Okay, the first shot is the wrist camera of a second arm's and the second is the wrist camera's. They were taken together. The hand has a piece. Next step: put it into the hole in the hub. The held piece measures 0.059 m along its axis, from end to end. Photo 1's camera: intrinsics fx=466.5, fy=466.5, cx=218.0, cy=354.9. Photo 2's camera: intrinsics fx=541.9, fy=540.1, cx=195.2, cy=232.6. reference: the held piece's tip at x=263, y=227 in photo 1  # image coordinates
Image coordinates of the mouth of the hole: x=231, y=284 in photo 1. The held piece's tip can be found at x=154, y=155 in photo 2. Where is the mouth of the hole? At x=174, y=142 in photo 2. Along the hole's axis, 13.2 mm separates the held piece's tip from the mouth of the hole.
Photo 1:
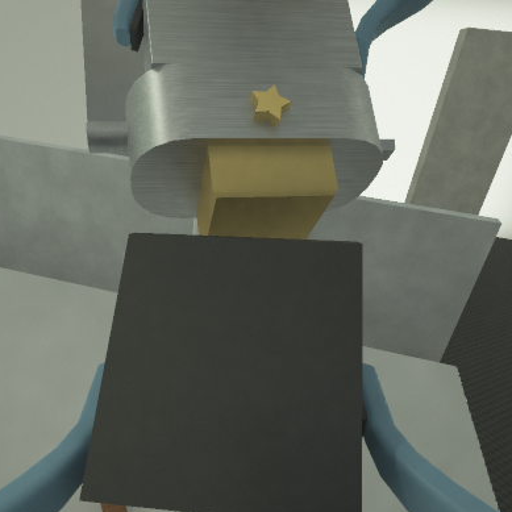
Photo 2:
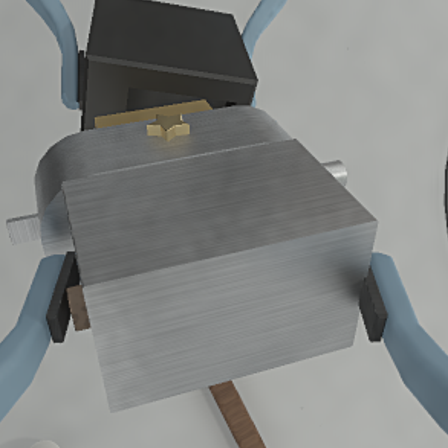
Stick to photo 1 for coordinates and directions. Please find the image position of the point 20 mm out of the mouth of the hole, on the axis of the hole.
x=238, y=210
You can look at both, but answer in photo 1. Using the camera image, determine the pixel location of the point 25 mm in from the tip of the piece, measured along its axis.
x=249, y=132
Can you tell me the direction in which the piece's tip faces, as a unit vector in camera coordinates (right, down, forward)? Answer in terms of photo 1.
[0.11, 0.97, -0.22]
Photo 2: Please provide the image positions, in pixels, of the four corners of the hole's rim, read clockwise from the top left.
x=128, y=87, x=236, y=102, x=214, y=189, x=117, y=178
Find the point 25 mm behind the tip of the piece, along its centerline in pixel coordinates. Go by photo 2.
x=182, y=210
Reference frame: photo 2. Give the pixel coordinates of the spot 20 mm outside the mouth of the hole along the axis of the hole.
x=178, y=185
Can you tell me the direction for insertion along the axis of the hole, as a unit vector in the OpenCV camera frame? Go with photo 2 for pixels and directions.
[-0.08, -0.65, 0.75]
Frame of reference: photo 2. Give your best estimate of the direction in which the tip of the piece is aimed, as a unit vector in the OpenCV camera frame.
[-0.29, -0.57, 0.77]
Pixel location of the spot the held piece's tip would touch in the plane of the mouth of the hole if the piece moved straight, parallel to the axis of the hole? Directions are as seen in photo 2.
x=153, y=128
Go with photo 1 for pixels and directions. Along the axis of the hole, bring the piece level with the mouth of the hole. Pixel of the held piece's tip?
x=258, y=278
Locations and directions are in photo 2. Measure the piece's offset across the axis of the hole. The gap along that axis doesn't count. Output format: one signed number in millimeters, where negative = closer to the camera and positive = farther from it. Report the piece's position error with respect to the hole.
-4.6
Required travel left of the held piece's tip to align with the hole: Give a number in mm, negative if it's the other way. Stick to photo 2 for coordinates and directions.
-5.5
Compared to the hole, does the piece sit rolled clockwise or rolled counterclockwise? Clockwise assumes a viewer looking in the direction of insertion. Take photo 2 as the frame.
Counterclockwise
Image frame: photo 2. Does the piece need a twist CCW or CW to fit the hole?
It needs a 13° twist CW.
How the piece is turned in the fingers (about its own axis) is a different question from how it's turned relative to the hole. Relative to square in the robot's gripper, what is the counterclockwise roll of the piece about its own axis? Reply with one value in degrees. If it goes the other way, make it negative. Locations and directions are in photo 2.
1
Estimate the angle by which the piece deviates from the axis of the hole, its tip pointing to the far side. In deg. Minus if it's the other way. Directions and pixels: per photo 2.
4
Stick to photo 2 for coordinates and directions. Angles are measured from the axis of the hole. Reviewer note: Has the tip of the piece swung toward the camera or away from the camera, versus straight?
The tip has swung 4° away from the camera.
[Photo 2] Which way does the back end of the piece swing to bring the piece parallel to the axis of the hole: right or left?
Left
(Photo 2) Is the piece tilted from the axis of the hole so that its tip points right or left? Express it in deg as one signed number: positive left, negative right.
12
